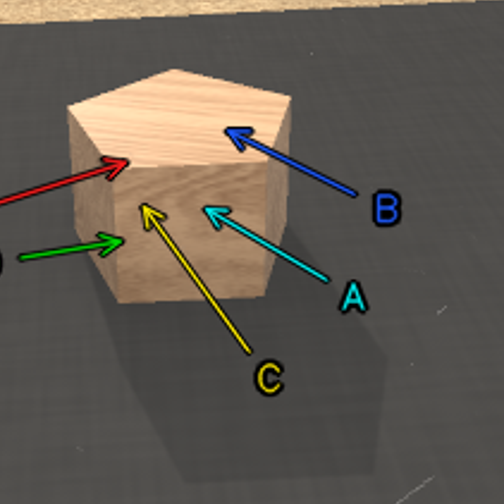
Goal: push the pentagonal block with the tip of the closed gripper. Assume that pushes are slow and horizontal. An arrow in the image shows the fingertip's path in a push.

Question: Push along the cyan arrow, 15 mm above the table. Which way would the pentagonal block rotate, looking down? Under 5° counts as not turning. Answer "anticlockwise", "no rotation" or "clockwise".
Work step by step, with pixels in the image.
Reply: The push goes from (326, 280) to (206, 209).
In the image, it goes mostly left.
The center of mass is at (182, 183). Projected to the push's height, it's at (183, 196).
The push's line passes through the center of mass.
Pushing left, through the center of mass, slides it with almost no turn.
Answer: no rotation
